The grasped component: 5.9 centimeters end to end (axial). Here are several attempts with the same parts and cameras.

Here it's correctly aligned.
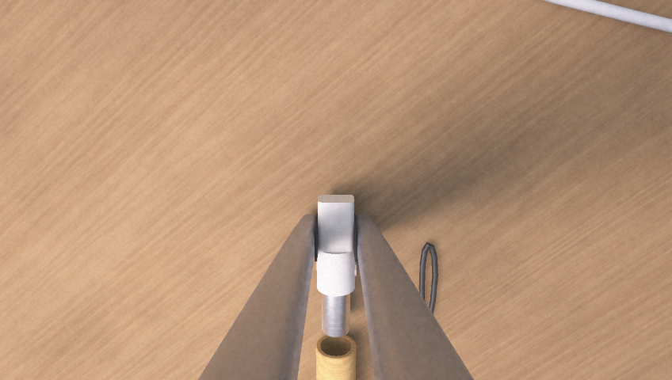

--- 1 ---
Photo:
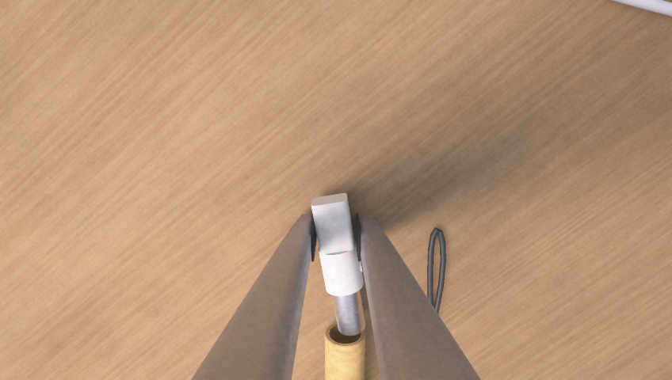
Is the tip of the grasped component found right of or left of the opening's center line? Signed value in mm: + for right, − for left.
3.0
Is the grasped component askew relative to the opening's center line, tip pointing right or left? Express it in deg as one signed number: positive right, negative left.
9
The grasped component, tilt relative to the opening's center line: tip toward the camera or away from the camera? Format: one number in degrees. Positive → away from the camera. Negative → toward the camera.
1
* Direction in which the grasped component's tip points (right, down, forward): [0.16, 0.95, 0.25]

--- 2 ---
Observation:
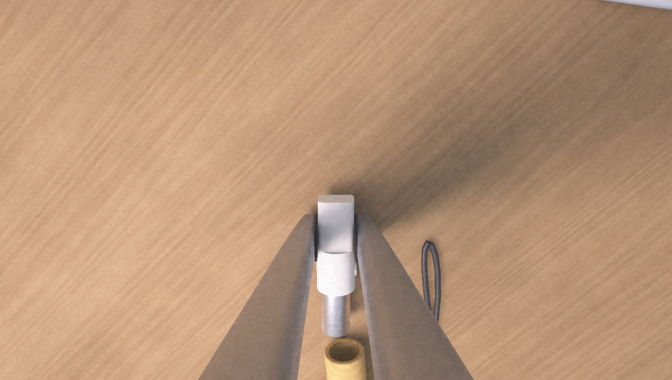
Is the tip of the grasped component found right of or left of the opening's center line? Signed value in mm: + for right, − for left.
-2.7
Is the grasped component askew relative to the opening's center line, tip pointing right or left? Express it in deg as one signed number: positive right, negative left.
-5
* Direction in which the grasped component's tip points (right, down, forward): [0.00, 0.97, 0.24]

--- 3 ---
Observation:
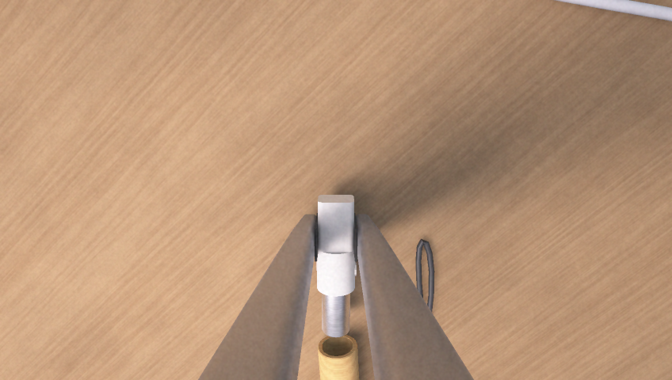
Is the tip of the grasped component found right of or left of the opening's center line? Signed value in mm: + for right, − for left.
-0.2
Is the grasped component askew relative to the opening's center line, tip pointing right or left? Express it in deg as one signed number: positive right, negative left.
-3
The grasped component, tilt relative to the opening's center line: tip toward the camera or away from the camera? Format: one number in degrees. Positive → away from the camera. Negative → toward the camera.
0
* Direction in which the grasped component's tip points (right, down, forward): [0.00, 0.97, 0.24]

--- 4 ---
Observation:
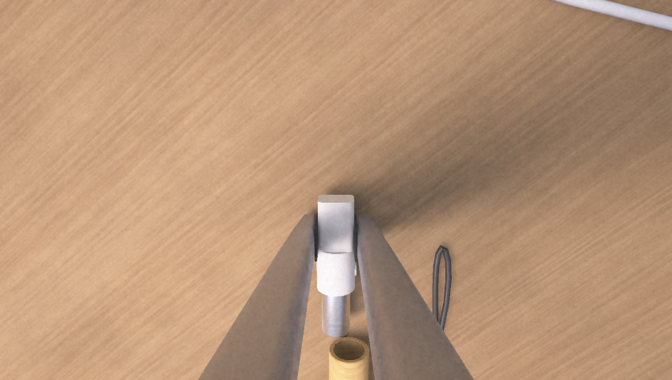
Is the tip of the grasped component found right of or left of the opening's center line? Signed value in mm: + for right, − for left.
-5.7
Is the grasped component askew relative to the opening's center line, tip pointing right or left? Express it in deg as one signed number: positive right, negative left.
0
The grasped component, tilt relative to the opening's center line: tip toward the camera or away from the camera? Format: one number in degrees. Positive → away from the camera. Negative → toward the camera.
0
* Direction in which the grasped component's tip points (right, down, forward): [0.00, 0.97, 0.24]

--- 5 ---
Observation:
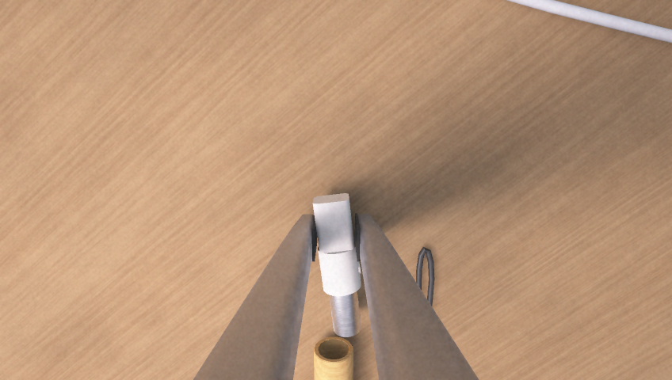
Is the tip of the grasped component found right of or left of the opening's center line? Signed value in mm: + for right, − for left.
6.1
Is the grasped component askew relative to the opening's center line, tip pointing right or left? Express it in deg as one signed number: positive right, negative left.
7
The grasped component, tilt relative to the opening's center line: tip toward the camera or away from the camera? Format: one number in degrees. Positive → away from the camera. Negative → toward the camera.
0
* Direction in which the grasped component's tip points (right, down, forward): [0.12, 0.97, 0.23]

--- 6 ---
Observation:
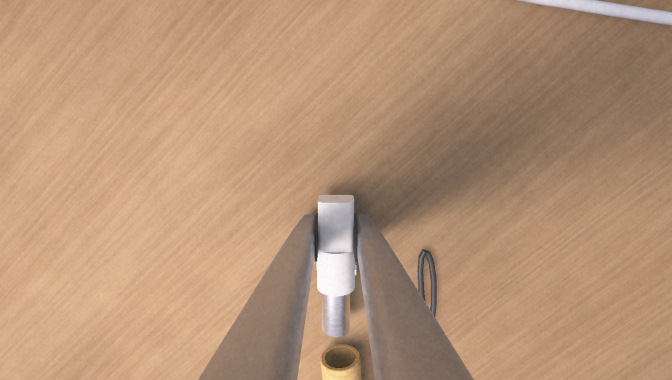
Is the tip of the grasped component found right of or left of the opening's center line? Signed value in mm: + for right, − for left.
-0.8
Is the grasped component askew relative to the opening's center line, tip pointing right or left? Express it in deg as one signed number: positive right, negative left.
-4
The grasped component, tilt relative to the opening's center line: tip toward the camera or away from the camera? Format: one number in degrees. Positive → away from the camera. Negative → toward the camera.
0
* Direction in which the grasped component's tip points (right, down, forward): [0.00, 0.97, 0.24]

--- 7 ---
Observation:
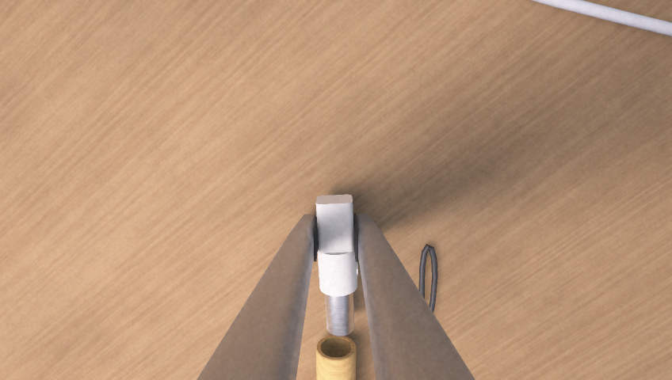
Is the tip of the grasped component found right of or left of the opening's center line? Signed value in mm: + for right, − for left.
2.0
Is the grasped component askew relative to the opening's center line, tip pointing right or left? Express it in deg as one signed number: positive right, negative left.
3
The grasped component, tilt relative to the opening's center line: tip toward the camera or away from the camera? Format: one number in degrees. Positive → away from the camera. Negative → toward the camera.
2
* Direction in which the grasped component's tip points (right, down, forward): [0.05, 0.96, 0.27]
